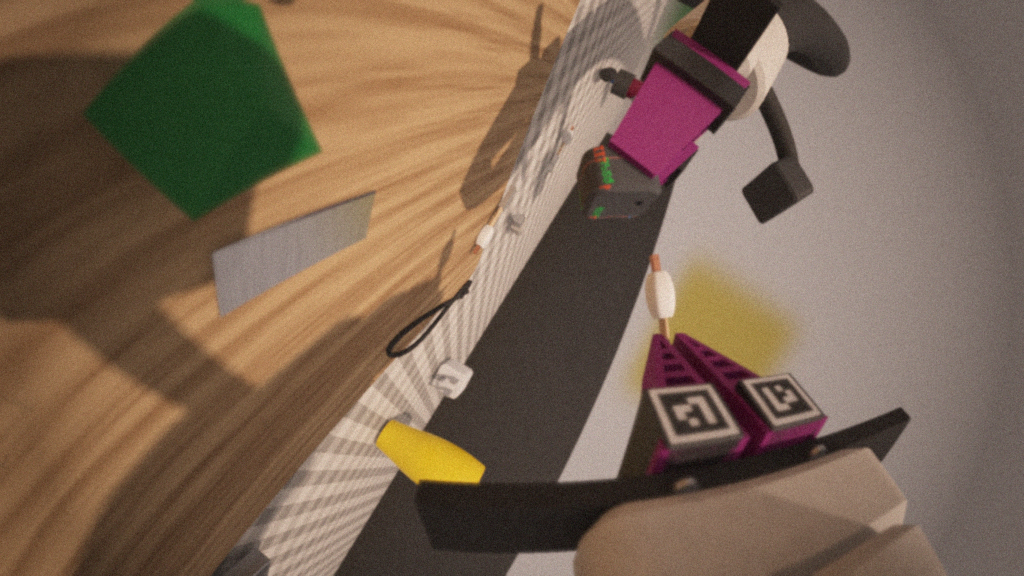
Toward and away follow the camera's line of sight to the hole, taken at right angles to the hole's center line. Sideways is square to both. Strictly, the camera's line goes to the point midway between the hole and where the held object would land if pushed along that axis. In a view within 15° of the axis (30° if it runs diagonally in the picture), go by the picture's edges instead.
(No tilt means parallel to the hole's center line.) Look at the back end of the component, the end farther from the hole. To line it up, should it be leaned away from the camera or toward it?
Toward it

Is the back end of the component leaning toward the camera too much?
No

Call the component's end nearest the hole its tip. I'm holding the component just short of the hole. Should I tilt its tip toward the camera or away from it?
Away from the camera.

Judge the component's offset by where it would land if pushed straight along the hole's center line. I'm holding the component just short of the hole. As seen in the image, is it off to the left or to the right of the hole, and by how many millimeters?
To the right, 2.1 mm

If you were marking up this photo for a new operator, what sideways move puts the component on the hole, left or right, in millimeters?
Left, 2.1 mm

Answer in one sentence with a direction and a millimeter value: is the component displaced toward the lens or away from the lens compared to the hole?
It is displaced 5.4 mm toward the lens.
